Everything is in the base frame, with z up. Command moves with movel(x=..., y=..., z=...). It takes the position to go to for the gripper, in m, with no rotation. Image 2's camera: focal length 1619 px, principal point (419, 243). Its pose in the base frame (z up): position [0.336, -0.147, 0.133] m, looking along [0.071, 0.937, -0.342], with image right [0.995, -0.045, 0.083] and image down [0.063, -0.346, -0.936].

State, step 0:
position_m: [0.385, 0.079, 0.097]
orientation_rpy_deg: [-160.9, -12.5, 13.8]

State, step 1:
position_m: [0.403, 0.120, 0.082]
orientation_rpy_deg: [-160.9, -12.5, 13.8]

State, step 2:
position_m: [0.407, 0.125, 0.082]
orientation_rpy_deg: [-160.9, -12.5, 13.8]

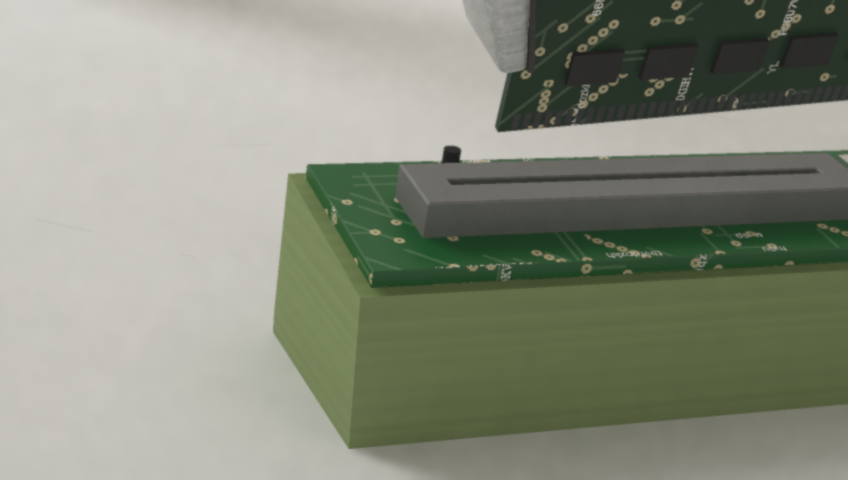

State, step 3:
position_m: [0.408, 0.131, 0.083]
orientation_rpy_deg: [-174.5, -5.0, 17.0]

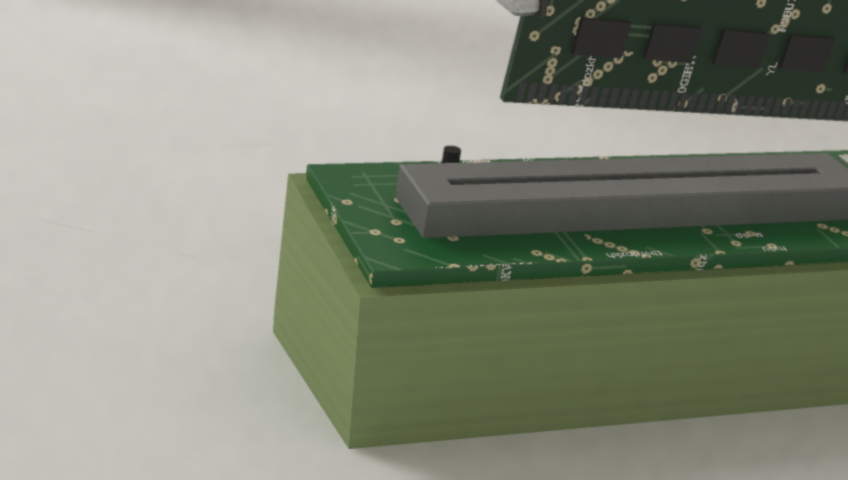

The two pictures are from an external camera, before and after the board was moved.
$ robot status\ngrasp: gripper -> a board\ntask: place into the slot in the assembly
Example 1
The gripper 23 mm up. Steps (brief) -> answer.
Now at [0.408, 0.131, 0.083]
Move by [0.000, 0.000, 0.023]
x: 0.408 + 0.000 = 0.408
y: 0.131 + 0.000 = 0.131
z: 0.083 + 0.023 = 0.106
Answer: movel(x=0.408, y=0.131, z=0.106)
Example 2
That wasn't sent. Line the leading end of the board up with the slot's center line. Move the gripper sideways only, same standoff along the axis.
movel(x=0.403, y=0.143, z=0.085)
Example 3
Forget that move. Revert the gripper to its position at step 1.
movel(x=0.403, y=0.120, z=0.082)
